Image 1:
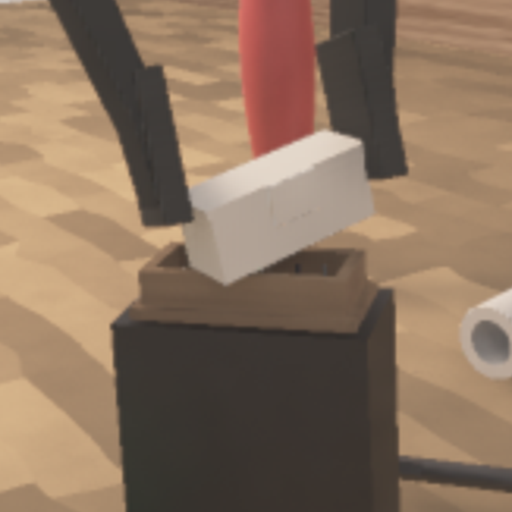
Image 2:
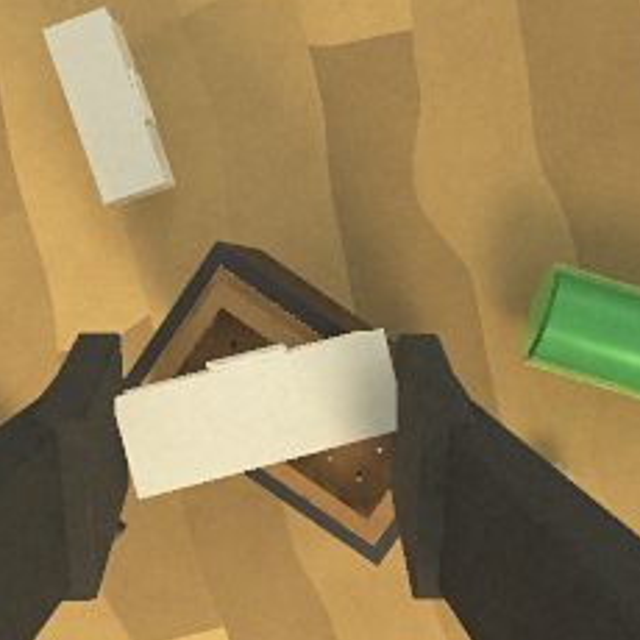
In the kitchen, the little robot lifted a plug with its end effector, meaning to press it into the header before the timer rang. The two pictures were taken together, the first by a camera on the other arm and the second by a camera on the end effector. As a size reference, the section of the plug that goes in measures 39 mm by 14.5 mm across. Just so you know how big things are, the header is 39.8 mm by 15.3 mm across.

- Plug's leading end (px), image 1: [284, 241]
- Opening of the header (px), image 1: [253, 260]
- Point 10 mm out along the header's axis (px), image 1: [250, 215]
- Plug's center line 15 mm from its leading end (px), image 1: [270, 177]
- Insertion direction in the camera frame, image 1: [0.05, 0.97, 0.24]
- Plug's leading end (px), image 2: [252, 404]
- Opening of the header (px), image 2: [294, 414]
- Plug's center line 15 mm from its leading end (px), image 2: [260, 412]
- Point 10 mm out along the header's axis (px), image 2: [290, 423]
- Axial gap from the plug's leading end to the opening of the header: 3.9 mm
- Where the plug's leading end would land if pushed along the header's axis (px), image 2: [255, 401]
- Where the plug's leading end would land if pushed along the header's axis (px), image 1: [284, 258]

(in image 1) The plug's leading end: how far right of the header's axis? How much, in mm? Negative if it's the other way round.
+6.9

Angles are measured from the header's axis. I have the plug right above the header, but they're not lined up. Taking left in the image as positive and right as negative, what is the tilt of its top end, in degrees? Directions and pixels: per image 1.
9°

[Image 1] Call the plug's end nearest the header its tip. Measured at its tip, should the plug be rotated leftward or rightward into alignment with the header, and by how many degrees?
Leftward, 9°

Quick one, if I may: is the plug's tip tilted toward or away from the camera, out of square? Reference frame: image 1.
Away

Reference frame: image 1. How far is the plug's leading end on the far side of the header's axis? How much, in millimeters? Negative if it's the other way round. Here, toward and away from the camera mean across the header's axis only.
+0.1

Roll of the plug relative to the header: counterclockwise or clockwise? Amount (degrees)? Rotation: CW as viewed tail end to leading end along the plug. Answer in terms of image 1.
Counterclockwise, 49°

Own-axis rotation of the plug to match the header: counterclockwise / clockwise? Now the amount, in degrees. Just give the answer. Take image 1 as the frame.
Clockwise, 49°

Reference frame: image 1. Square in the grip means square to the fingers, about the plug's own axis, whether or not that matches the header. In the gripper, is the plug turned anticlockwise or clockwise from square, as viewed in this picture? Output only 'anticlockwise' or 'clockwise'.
anticlockwise

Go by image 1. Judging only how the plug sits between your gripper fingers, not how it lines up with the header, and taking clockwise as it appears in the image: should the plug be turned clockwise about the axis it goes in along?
Yes

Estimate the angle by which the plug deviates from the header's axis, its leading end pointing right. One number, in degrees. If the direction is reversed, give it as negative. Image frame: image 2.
-10
